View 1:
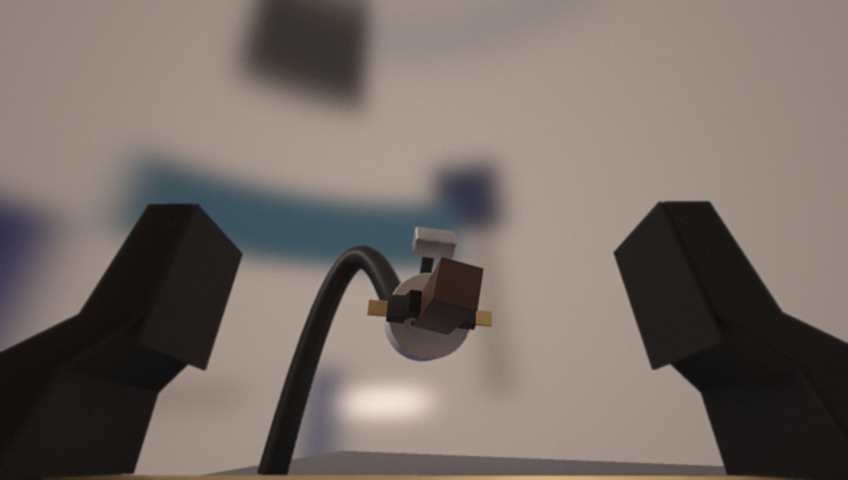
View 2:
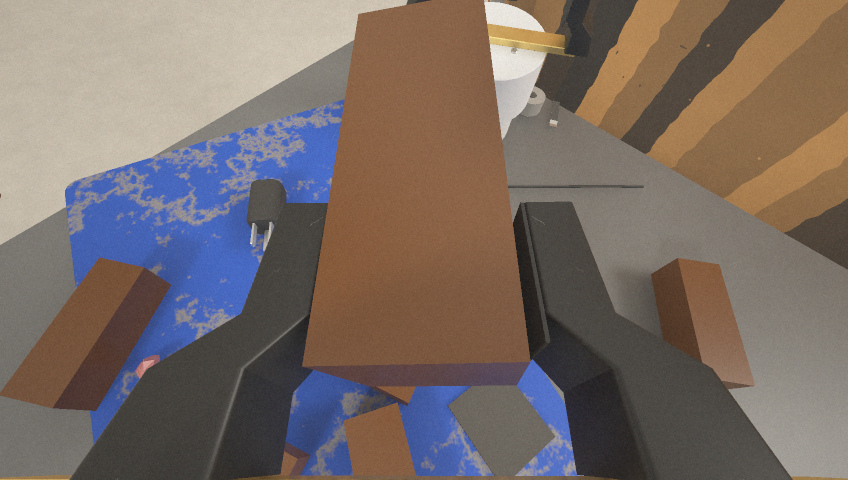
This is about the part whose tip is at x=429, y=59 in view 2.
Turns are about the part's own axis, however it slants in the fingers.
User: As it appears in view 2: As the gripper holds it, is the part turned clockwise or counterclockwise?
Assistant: Counterclockwise
